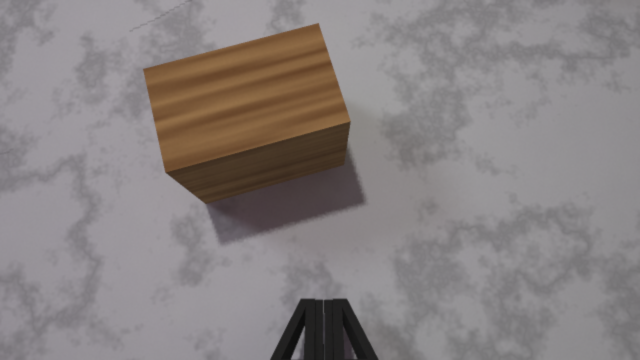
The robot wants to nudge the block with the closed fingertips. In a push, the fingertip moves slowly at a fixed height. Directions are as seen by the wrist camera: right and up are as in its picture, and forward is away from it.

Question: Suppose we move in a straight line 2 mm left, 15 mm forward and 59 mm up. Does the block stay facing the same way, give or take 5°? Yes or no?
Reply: No

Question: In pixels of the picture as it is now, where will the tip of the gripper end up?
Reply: [316, 119]

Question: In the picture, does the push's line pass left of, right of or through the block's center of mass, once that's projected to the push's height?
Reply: Right of it
